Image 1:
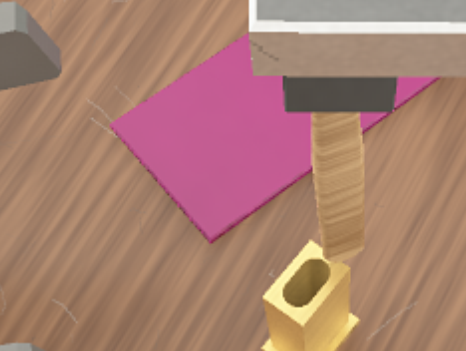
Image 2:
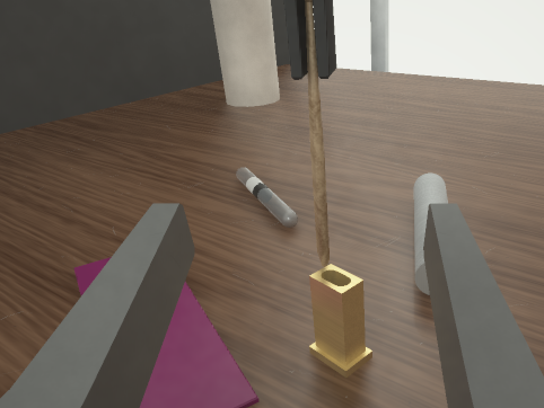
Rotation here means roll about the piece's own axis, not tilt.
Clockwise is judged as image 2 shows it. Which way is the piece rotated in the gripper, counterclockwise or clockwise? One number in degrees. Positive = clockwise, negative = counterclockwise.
-20

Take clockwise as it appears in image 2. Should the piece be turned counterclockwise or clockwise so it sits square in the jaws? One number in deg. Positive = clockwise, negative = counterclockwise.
+20

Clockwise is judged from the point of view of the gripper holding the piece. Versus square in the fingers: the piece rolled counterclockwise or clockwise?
Counterclockwise

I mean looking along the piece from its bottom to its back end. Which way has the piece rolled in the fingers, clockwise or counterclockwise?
Clockwise
